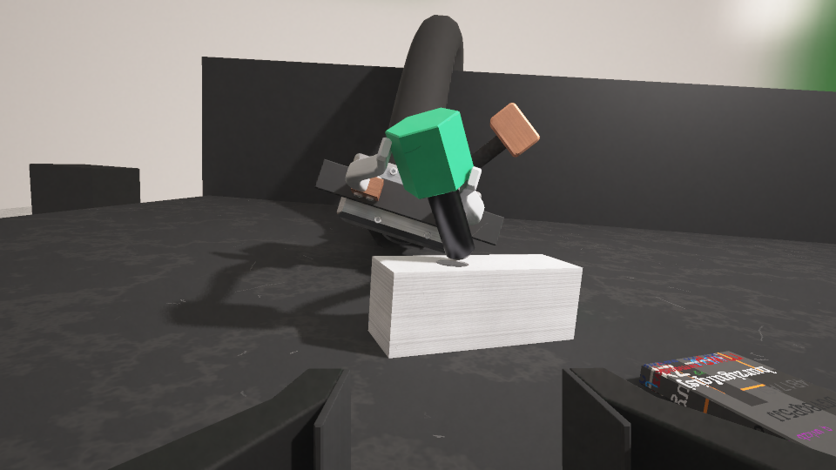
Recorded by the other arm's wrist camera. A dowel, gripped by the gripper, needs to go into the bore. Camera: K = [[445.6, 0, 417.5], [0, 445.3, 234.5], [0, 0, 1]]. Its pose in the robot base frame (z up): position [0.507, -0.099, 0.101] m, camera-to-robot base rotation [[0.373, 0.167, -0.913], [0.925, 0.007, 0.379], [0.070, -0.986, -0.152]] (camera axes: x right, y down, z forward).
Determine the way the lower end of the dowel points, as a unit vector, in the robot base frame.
[-0.17, 0.45, -0.88]
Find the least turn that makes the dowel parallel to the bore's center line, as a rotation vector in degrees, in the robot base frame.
[-27, -10, 0]
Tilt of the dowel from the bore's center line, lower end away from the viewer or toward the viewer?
away
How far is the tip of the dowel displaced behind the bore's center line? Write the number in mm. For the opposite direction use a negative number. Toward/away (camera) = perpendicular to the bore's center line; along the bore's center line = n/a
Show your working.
Lower end at (461, 254), bore at (452, 263)
Gap along the axis ≈ 3.3 mm
Pushed straight in, it lands at (460, 261)
Its miss has a component of 2.2 px away from the viewer
Scale that way ≈ 0.48 px/mm
Offset = 2.2 / 0.48 = 4.6 mm
Answer: 4.6
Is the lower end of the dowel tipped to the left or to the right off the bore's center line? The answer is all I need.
right
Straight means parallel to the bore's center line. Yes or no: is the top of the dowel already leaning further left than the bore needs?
yes
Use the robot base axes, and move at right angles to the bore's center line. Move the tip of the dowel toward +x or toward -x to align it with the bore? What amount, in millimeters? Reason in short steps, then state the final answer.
Move to the right ≈ -3.5 mm, along [0.47, 0.88, 0.00]
Move away from the viewer ≈ -4.6 mm, along [-0.88, 0.47, 0.00]
x: -3.5 × 0.47 + -4.6 × -0.88 = 2.4 mm
Answer: 2.4 mm +x
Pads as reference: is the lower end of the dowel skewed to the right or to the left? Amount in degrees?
34° right
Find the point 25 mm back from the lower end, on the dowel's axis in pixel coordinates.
(446, 204)
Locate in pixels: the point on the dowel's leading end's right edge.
(471, 252)
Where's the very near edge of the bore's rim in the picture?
(451, 266)
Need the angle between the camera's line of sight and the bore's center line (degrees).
78
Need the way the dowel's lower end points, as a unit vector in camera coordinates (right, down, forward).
[0.29, 0.84, 0.46]
